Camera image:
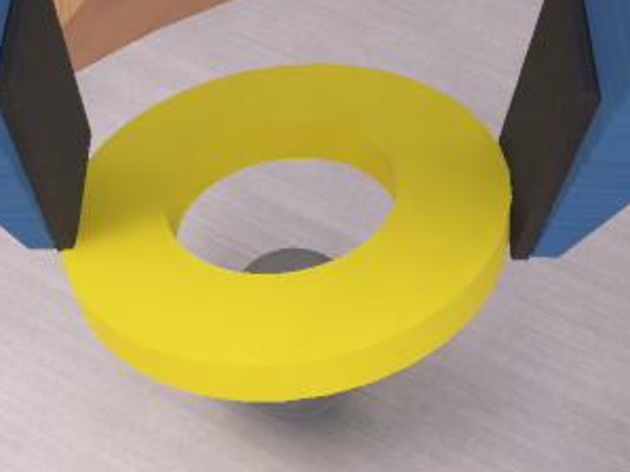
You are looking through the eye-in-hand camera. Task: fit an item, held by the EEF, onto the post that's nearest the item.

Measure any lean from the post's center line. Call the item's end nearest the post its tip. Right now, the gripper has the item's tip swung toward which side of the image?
Right
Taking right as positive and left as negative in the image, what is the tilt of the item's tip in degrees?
7°
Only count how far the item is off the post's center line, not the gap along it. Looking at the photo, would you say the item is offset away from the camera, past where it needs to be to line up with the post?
Yes
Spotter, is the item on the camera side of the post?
No
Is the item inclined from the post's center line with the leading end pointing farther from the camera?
no
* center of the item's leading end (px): [286, 228]
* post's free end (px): [294, 296]
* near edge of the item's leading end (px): [273, 402]
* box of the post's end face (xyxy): [246, 254, 343, 340]
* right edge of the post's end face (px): [343, 297]
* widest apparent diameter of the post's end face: 97 px
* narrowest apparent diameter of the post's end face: 86 px
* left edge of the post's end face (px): [245, 295]
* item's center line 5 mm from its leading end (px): [280, 195]
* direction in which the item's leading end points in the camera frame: [0.13, 0.69, 0.71]
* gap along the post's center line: 7.5 mm
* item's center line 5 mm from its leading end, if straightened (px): [286, 204]
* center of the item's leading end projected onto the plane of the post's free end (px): [286, 261]
